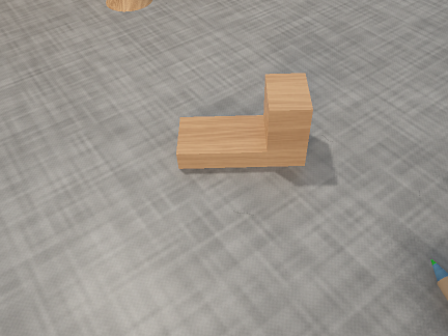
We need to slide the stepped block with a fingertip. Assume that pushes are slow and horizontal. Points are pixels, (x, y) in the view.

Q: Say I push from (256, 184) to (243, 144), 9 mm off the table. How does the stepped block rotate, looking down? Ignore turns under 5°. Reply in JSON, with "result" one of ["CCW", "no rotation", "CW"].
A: {"result": "CW"}
